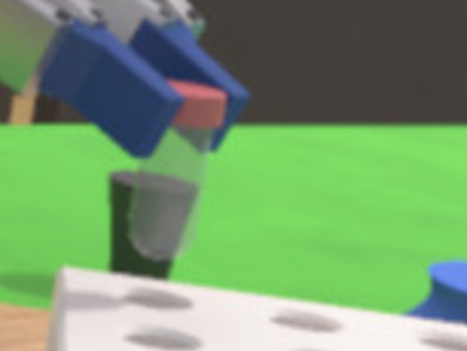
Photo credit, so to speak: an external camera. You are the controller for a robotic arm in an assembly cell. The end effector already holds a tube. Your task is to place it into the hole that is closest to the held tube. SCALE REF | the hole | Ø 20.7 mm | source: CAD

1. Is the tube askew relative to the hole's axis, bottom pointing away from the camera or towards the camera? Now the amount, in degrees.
0°
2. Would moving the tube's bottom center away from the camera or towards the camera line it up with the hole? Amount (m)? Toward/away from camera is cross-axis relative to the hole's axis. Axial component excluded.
Can't tell exactly from this view: probably between 0.0110 m towards and 0.0050 m away. A closer look or another angle would help.
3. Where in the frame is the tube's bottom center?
(157, 257)
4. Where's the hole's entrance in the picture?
(152, 298)
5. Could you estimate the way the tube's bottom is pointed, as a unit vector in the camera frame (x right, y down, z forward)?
[-0.15, 0.96, 0.23]
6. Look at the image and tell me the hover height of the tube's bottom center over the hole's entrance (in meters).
0.0119 m
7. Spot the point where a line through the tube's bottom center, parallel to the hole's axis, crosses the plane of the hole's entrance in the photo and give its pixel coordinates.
(150, 297)
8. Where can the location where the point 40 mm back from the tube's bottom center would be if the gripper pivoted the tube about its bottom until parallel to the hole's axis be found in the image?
(179, 122)
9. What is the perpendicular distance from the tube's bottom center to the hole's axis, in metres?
0.0006 m
